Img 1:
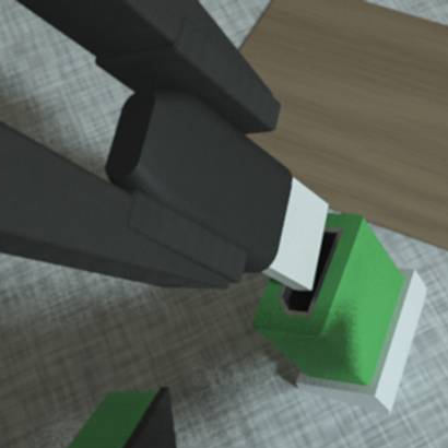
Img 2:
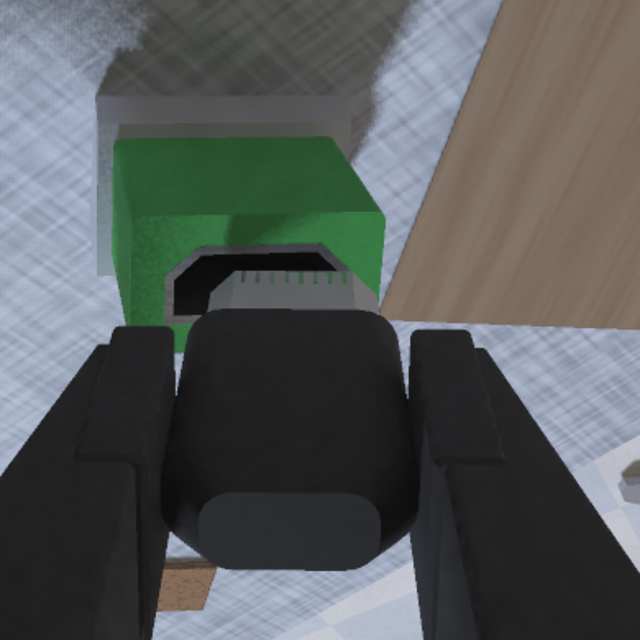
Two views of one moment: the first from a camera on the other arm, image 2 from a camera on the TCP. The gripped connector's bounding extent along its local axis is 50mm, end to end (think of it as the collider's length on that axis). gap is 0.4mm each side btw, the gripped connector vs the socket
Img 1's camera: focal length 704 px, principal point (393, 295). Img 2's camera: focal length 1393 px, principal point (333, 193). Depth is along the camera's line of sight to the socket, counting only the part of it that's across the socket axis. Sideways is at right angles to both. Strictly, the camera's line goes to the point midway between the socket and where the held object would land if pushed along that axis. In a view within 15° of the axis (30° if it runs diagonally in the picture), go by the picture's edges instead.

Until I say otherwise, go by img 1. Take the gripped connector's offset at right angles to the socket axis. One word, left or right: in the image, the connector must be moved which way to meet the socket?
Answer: left

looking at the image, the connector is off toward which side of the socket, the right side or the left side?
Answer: the right side

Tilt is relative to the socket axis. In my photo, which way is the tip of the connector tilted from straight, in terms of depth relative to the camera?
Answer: Away from the camera

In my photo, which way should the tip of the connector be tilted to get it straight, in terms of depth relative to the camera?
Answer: Toward the camera

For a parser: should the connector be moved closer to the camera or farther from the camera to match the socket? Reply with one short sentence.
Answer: It should be moved closer to the camera.

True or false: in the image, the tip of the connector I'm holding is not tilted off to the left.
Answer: True

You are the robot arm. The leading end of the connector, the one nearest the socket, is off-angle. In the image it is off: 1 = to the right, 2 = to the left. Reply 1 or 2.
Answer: 1

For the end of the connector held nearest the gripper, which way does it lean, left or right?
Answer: left

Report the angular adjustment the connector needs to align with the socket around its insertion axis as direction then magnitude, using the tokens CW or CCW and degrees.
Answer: CW 2.4
